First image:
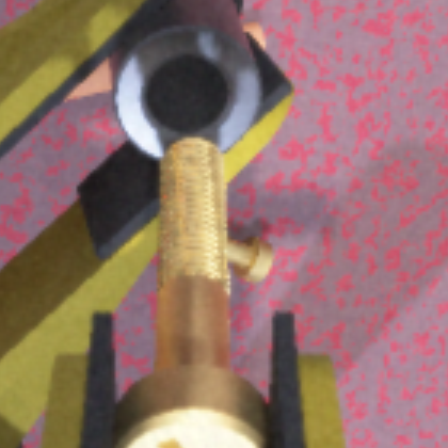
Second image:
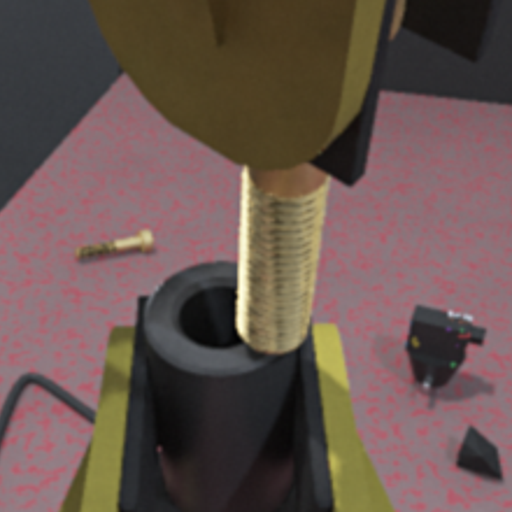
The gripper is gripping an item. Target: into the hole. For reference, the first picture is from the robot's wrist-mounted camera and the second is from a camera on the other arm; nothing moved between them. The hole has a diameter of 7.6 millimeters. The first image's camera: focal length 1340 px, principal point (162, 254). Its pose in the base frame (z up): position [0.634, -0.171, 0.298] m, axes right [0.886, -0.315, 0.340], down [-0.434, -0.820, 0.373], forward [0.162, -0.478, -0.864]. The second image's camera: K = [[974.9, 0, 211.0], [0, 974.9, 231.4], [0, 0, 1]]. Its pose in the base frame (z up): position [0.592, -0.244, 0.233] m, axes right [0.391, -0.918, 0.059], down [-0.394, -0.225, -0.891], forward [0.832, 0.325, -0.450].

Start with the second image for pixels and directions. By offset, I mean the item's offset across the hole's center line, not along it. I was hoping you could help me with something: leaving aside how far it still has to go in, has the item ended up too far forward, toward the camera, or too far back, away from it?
forward
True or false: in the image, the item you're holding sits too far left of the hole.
False
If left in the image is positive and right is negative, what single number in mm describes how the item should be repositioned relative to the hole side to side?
+4.5 mm
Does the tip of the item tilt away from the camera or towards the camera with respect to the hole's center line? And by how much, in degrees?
Away, 9°
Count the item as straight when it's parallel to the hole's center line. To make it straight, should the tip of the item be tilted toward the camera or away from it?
The tip should be tilted 9° toward the camera.
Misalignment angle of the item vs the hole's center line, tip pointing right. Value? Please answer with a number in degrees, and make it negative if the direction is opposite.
-2
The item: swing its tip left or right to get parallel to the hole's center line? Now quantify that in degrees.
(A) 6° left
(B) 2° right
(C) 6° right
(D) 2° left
B
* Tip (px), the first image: (192, 163)
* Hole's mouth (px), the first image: (187, 97)
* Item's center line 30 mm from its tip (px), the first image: (192, 387)
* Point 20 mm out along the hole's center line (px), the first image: (210, 199)
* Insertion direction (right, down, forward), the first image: [-0.07, -0.50, 0.86]
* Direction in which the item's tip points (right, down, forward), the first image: [0.02, -0.61, 0.79]
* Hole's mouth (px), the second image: (220, 311)
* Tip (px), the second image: (273, 325)
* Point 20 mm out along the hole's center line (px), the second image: (211, 129)
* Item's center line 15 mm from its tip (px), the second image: (283, 212)
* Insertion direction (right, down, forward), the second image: [0.04, 0.73, 0.68]
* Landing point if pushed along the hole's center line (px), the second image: (273, 341)
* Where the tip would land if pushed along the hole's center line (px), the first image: (190, 154)
